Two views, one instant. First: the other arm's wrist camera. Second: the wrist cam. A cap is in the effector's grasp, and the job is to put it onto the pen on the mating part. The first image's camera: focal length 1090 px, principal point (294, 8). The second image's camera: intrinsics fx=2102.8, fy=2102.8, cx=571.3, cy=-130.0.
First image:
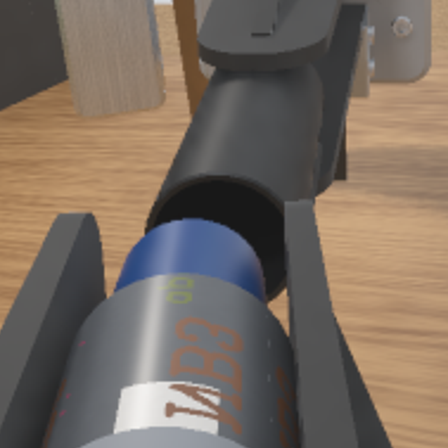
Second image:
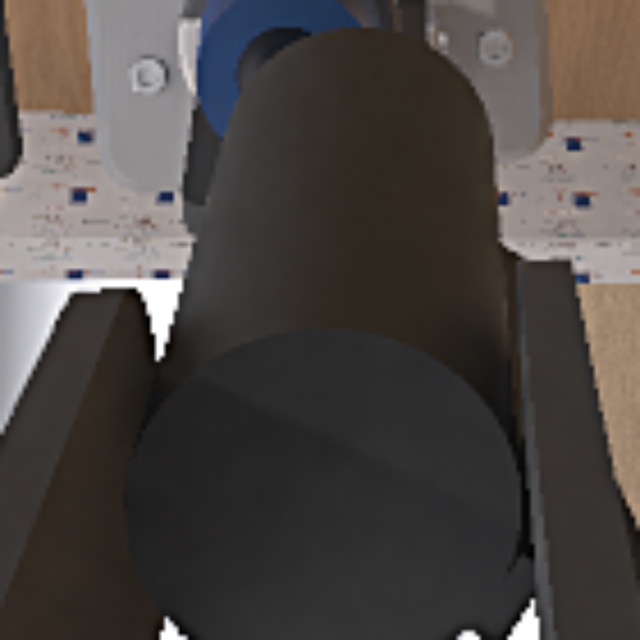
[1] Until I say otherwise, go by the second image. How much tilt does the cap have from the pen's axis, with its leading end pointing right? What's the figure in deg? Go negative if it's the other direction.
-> +3
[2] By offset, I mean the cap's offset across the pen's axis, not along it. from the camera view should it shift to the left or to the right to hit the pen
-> to the left
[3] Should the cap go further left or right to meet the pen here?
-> left
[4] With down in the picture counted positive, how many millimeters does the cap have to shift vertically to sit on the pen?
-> -1.8 mm
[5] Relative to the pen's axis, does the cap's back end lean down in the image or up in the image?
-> down
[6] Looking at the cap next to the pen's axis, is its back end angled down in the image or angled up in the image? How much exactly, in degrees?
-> 7 degrees down
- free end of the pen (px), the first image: (197, 240)
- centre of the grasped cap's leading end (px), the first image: (221, 245)
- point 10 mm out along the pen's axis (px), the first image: (200, 202)
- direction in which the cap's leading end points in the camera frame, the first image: [-0.08, 0.28, -0.96]
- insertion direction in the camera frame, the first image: [0.04, 0.23, -0.97]
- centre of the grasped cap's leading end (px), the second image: (359, 154)
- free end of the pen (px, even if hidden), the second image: (283, 102)
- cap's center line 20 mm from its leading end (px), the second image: (348, 271)
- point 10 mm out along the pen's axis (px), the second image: (279, 131)
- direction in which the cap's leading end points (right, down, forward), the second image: [-0.06, -0.22, 0.97]
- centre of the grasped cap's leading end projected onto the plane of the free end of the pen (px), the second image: (358, 124)
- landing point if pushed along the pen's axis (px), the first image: (219, 285)
